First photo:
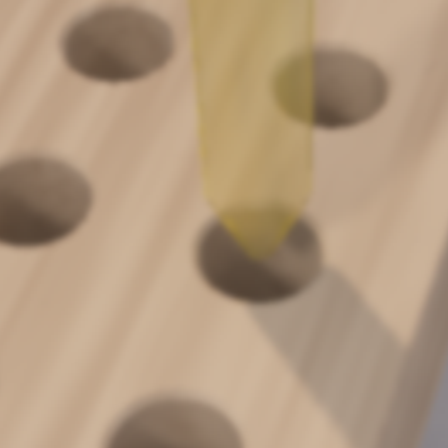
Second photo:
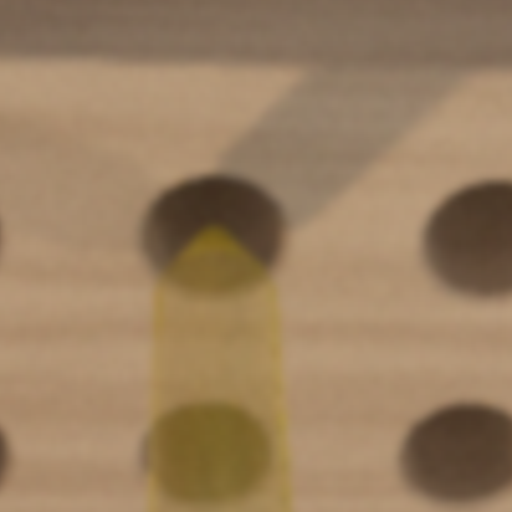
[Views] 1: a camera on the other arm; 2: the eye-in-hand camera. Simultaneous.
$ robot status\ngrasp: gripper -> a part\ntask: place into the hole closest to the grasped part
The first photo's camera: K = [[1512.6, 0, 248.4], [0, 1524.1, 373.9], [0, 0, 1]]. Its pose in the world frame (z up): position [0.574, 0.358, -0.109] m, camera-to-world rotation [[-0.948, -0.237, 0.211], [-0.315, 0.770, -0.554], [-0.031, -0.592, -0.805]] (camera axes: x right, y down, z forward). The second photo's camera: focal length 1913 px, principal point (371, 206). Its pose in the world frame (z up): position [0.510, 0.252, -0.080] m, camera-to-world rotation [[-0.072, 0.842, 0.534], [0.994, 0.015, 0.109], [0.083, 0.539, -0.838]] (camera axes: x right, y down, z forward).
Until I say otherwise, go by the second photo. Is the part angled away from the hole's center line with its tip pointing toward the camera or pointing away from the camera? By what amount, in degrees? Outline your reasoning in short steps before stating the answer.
Tip at (213, 239)
30 mm back along its center line: (219, 442)
If it were straight, that would be at (219, 442)
The difference has a component of 0.0 px away from the camera
At about 9.48 px/mm, that's 0.0 / 9.48 = 0.0 mm
Its back end leans asin(0.0 / 30) = 0° that way
Final answer: 0°
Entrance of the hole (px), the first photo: (260, 250)
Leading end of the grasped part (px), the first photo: (260, 249)
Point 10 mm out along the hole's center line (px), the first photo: (258, 186)
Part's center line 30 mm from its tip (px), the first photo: (252, 32)
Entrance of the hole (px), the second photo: (213, 238)
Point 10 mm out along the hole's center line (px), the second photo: (215, 299)
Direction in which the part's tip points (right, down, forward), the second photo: [-0.08, -0.54, 0.84]
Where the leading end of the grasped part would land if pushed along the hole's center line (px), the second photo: (213, 238)
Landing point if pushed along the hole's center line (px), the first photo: (260, 250)

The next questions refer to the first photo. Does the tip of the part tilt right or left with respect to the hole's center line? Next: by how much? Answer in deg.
0°
